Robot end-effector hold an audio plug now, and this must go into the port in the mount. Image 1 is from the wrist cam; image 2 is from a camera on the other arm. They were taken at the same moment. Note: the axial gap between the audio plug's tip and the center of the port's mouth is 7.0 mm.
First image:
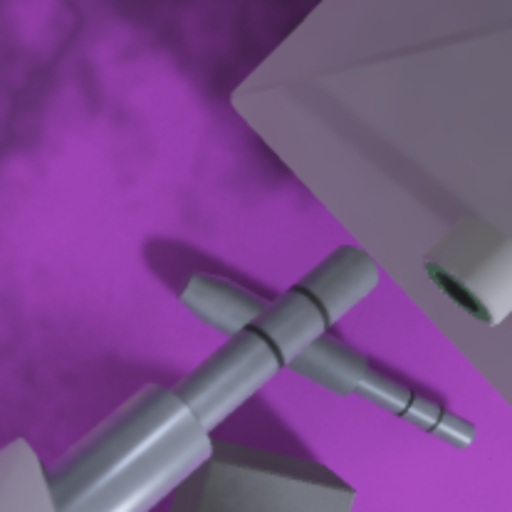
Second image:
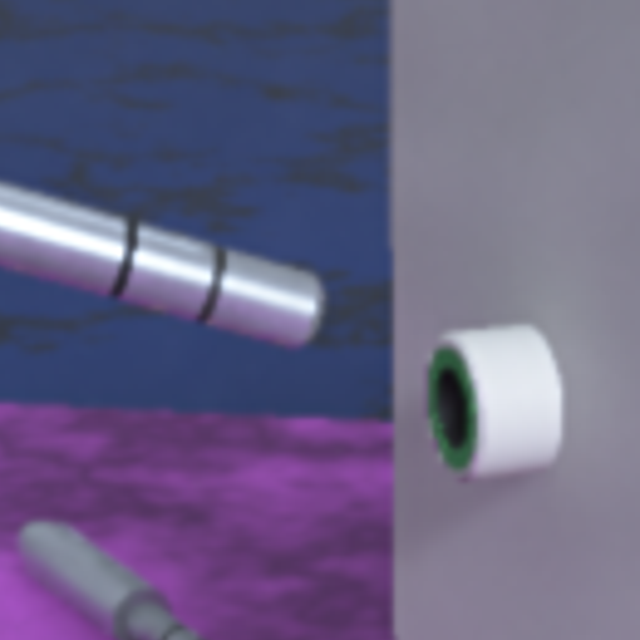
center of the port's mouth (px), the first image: [456, 291]
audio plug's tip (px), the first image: [361, 262]
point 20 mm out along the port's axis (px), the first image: [338, 405]
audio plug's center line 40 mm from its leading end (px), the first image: [110, 477]
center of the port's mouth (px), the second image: [452, 408]
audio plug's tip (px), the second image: [314, 314]
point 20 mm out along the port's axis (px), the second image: [223, 436]
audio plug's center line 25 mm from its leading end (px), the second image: [25, 231]
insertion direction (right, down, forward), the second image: [0.90, -0.19, 0.40]
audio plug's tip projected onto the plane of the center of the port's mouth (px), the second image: [390, 306]
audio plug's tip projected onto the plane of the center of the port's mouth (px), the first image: [405, 218]
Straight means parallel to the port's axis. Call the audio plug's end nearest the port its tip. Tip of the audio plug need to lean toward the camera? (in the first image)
Yes
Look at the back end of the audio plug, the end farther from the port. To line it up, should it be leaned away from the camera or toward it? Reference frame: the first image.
Away
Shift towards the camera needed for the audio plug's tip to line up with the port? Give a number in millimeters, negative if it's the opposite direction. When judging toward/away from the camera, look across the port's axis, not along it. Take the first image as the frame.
-9.6
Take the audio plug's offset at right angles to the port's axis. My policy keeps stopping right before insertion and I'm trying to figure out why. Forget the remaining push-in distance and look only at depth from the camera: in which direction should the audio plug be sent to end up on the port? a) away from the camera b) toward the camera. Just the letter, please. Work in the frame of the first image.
a
